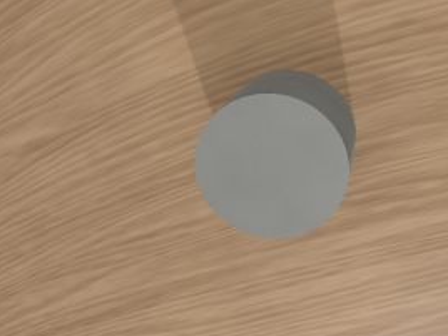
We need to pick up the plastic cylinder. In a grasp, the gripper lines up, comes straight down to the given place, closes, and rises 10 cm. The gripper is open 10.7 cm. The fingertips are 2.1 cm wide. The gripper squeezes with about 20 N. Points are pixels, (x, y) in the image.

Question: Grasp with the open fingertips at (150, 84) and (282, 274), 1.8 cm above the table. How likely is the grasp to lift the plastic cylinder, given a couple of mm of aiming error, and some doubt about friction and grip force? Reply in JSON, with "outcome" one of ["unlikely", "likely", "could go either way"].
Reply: {"outcome": "unlikely"}
